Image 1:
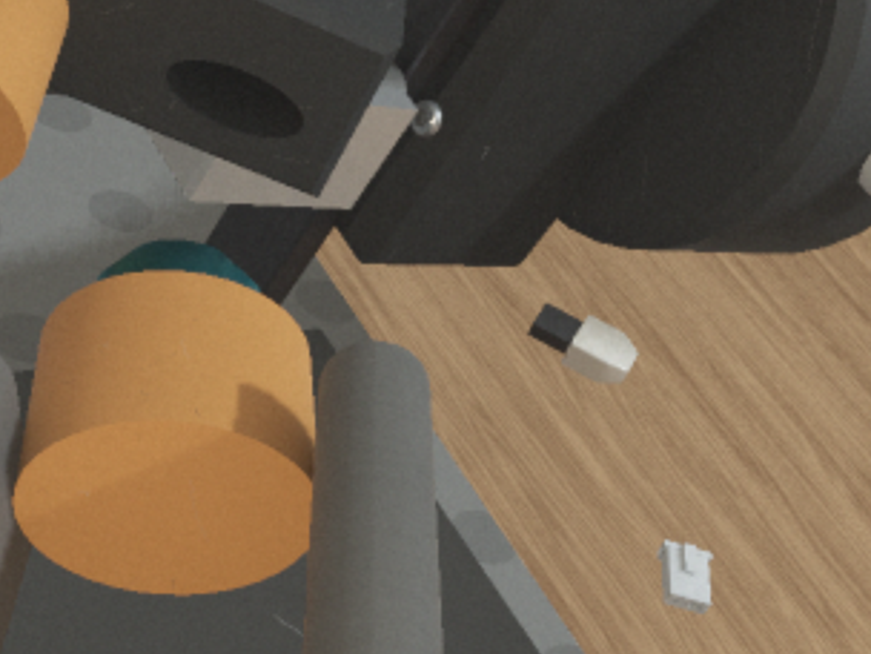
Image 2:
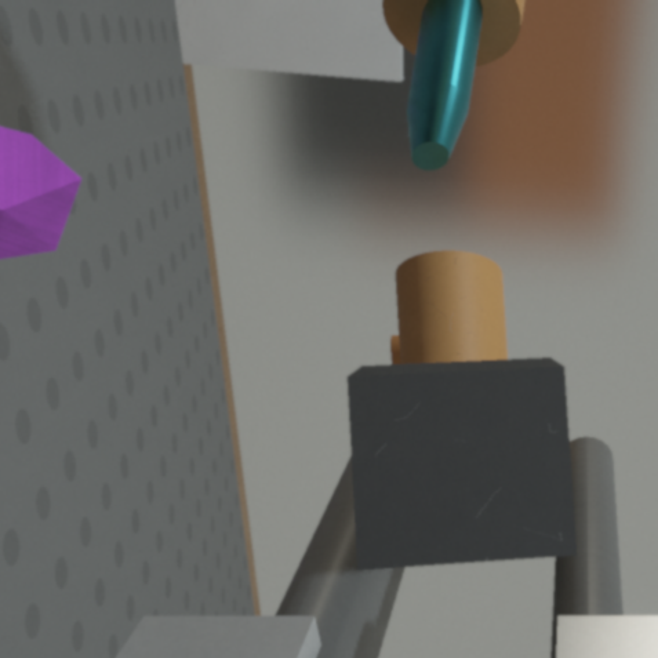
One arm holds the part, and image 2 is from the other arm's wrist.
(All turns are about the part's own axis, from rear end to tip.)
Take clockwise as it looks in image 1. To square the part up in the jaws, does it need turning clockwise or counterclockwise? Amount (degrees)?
Counterclockwise, 7.5°
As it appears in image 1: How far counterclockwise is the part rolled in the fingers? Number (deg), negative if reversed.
-7.5
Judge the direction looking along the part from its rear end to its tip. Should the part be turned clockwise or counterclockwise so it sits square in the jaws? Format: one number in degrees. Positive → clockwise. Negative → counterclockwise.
-7.5
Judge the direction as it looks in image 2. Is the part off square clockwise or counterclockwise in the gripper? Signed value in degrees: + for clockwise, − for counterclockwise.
-7.5
